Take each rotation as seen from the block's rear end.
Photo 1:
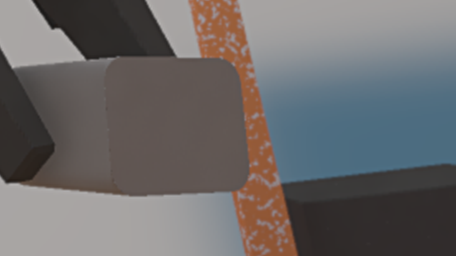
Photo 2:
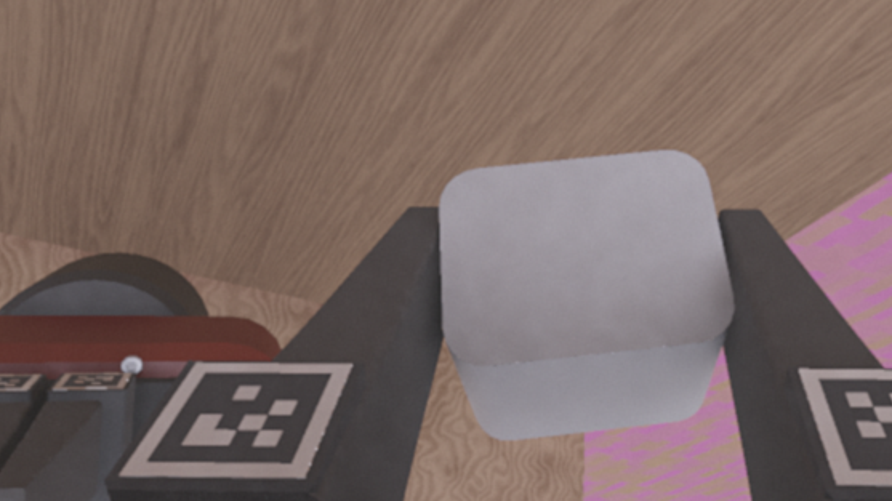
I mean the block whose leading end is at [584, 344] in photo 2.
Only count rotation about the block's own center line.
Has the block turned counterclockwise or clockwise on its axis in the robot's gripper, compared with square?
Counterclockwise

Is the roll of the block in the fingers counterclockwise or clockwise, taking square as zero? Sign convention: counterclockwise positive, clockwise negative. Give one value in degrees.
7
